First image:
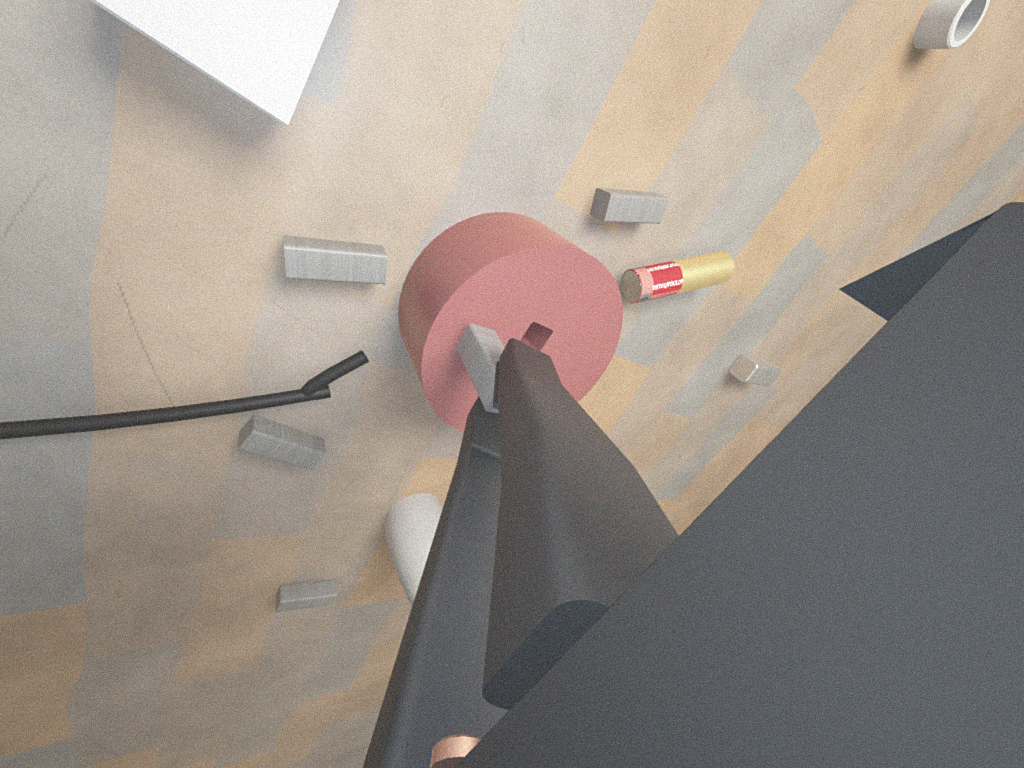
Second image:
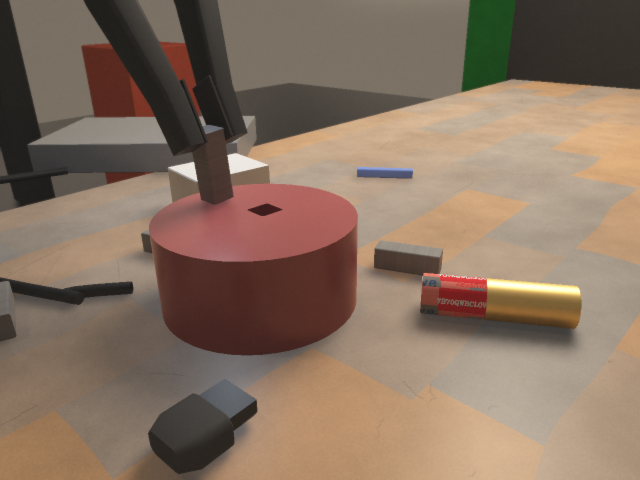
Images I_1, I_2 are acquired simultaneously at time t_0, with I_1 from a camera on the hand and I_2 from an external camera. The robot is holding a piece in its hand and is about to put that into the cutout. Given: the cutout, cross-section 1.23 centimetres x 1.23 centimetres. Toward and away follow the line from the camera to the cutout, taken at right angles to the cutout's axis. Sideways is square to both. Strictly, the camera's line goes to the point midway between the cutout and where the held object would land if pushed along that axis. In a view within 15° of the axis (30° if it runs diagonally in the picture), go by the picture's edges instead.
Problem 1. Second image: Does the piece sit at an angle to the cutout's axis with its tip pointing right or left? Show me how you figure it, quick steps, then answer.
Tip at (217, 197)
30 mm back along its center line: (207, 137)
If it were straight, that would be at (211, 136)
The difference has a component of 4.0 px left
At about 2.21 px/mm, that's 4.0 / 2.21 = 1.8 mm
Its back end leans asin(1.8 / 30) = 3° that way, so its tip points right
Answer: right

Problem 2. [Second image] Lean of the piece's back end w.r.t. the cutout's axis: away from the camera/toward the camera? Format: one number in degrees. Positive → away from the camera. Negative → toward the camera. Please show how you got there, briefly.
If it were straight, the piece would be seen about 71° from end-on
It's seen about 68° from end-on
Its back end leans 71 - 68 = 3° toward the camera, so its tip points away from the camera
Answer: -3

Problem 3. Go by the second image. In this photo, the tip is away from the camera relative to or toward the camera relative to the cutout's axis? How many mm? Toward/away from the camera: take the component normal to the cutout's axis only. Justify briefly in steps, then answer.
The second image: tip at (217, 197), cutout at (264, 209)
The first image: tip at (475, 339), cutout at (535, 338)
Let g be the gap along the axis, d the offset away from the second image's camera, and s the offset to the right in the second image
s ≈ -21.8 mm
In the second image it looks 7.0 mm out along the axis: 0.94 g + 0.35 d + 0.02 s = 7.0
In the first image it looks -14.6 mm out along the axis: 0.67 g - 0.72 d + 0.19 s = -14.6
Solving: g = 1.9 mm, d = 16.3 mm
Answer: away, 16.3 mm
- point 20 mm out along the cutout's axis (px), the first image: (559, 365)
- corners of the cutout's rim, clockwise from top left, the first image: (532, 320), (554, 330), (537, 354), (516, 346)
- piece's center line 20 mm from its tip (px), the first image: (493, 373)
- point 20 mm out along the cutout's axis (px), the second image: (262, 168)
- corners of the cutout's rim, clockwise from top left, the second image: (246, 209), (267, 203), (283, 209), (262, 216)
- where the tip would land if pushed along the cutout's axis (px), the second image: (217, 201)
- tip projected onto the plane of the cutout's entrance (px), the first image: (474, 337)

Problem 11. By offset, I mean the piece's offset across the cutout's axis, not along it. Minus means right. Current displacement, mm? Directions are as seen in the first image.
18.7 mm
